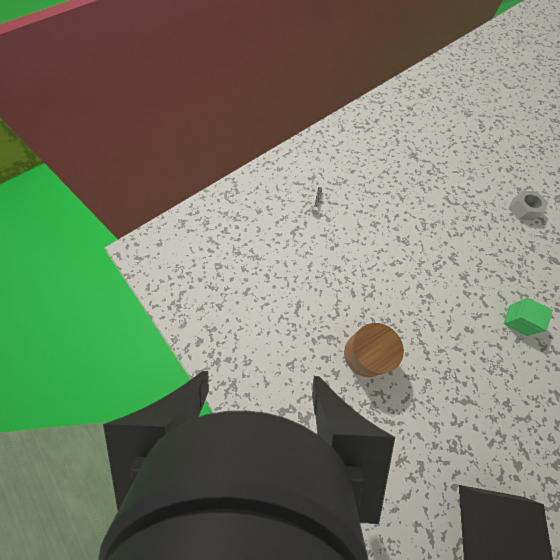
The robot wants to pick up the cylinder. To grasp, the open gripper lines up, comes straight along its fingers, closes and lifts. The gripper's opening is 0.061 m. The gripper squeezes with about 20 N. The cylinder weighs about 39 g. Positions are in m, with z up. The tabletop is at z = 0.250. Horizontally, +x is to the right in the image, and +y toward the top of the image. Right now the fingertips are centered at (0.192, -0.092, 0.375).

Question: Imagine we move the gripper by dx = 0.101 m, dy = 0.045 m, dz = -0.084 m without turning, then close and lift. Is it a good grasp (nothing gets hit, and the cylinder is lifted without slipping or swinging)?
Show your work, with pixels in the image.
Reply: Open fingertips: (343, 335) and (410, 338)
Their height above the table: 0.040 m
Way in: clear.
The fingers overlap it by 0.006 m from their tips.
Width at the pads: 0.044 m
Once gripped, the pads press on it head-on.
Weight: about 39 g
Center of mass: (371, 350)
The pads can hold that.
Answer: Yes.

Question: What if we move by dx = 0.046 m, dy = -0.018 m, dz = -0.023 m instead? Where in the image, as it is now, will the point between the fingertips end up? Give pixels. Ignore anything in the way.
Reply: (333, 416)

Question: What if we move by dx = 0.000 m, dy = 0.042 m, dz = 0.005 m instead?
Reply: (261, 310)

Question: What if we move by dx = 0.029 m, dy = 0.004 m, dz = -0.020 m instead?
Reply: (306, 378)

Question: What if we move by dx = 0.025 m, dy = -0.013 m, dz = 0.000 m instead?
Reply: (304, 407)
